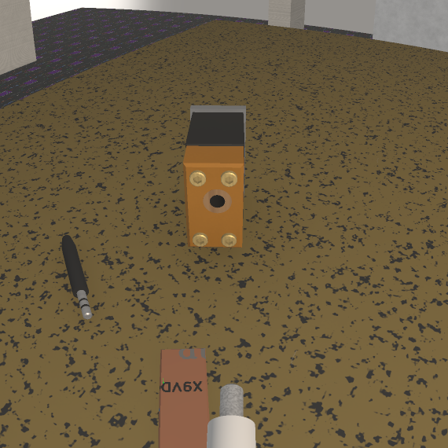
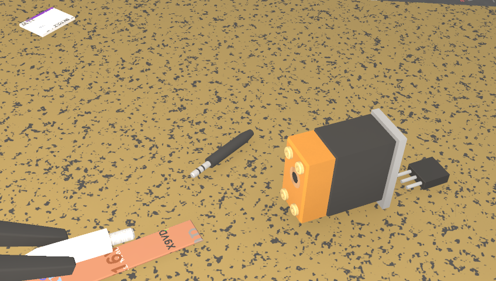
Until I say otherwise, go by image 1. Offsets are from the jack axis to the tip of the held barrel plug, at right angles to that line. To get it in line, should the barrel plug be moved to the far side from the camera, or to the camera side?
To the far side from the camera, 0.8 mm.

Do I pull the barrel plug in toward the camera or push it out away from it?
Push it out away from the camera, 0.8 mm.

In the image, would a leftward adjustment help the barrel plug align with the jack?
Yes

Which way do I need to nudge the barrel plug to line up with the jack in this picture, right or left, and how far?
Left, 6.1 mm

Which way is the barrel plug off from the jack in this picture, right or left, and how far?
Right, 6.1 mm
